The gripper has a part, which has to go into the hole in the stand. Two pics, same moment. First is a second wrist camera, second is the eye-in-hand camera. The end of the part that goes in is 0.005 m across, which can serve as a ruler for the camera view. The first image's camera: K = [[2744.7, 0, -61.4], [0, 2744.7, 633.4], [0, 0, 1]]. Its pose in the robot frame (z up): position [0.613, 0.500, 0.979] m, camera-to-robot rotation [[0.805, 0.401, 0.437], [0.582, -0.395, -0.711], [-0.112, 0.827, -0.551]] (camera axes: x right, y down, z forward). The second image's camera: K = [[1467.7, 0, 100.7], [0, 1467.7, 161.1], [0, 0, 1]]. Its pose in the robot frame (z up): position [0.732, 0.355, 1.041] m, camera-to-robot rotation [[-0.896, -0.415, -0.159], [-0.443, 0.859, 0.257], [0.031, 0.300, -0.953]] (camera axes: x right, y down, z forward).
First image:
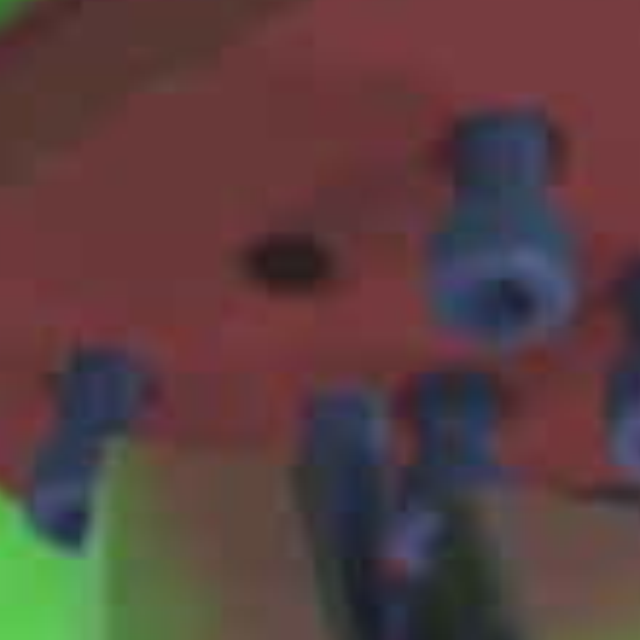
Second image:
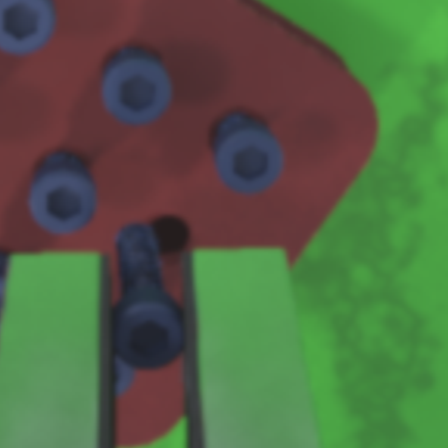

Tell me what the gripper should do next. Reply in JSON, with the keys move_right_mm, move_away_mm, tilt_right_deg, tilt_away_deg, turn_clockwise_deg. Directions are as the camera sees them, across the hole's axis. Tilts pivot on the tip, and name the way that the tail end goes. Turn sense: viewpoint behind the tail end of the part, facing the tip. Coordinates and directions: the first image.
{"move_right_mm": -3.8, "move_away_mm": -3.4, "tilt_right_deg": -1, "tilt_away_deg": 2, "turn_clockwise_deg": 0}
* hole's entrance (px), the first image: (286, 276)
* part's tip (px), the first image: (345, 412)
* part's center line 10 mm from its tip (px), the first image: (342, 548)
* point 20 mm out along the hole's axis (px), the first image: (271, 553)
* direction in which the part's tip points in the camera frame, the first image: [0.11, -0.81, 0.58]
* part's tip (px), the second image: (135, 240)
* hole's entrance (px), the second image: (168, 237)
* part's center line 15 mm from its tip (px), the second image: (142, 293)
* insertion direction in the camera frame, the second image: [-0.03, -0.30, 0.95]
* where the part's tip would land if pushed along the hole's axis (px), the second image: (132, 219)
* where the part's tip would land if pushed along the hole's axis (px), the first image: (349, 317)

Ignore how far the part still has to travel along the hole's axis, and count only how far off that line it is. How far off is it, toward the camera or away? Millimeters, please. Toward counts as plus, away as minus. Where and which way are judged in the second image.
+3.1 mm

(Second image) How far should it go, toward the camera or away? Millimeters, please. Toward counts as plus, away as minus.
-3.1 mm

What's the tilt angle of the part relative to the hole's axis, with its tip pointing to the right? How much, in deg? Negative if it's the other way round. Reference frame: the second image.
0.4
